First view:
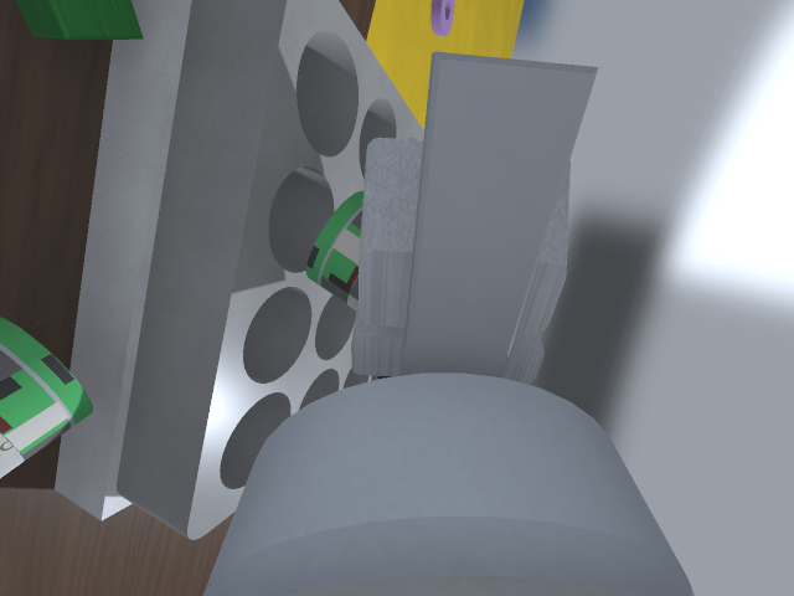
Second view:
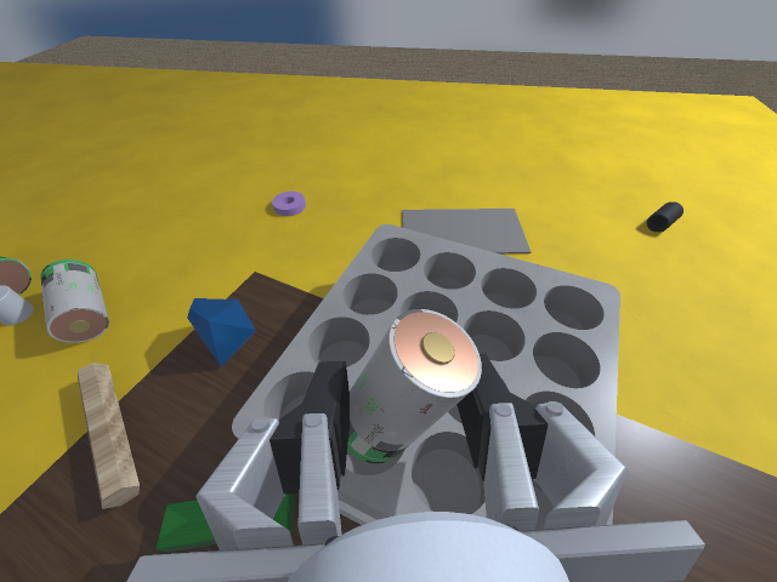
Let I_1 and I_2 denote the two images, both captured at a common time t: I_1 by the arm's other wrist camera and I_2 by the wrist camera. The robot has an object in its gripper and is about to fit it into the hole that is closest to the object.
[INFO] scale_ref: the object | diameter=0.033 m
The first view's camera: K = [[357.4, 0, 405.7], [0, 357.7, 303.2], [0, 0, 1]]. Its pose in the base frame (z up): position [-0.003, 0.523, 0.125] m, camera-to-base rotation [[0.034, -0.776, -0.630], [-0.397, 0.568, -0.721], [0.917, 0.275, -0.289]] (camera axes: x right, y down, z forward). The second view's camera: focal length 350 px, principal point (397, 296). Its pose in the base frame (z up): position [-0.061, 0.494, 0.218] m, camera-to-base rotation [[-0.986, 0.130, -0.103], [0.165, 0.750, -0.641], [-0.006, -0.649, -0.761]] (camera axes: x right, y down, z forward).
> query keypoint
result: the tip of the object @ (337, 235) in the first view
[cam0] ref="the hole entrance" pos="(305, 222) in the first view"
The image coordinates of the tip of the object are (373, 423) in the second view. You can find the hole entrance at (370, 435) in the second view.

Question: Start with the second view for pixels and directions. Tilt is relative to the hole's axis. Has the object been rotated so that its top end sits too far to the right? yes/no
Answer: yes
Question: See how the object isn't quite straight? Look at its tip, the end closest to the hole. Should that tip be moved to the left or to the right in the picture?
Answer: Right
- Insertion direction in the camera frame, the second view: [0.01, 0.65, 0.76]
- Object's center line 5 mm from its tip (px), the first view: (350, 244)
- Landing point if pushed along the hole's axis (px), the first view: (307, 227)
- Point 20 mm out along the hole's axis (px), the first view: (359, 235)
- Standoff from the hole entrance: 11.8 mm
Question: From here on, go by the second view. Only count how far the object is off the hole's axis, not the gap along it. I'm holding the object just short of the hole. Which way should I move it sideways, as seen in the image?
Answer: Left.
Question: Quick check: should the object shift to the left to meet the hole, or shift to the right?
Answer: It should shift to the left.
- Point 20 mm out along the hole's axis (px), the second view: (367, 418)
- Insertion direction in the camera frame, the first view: [-0.92, -0.28, 0.29]
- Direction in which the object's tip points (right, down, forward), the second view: [-0.38, 0.64, 0.67]
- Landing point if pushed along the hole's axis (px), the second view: (375, 433)
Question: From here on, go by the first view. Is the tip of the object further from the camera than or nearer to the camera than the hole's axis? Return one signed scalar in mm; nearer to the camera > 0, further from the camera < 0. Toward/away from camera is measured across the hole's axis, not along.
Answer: -1.5
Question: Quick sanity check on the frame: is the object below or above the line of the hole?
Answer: Below
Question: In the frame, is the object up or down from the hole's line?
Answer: It's down from the line in the frame.
